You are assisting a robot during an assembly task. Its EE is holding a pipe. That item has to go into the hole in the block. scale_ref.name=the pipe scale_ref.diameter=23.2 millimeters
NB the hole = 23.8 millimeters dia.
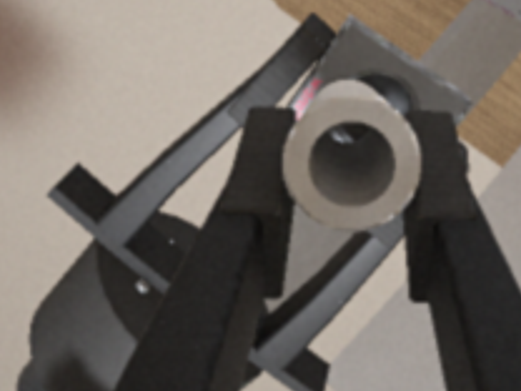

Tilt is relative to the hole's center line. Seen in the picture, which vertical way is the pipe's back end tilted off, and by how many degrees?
Up, 8.3°

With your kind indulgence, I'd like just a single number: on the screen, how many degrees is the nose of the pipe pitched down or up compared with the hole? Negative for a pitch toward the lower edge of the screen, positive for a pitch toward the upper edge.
-8.3°

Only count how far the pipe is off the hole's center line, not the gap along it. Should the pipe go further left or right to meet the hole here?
right

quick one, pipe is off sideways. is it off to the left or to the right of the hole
to the left
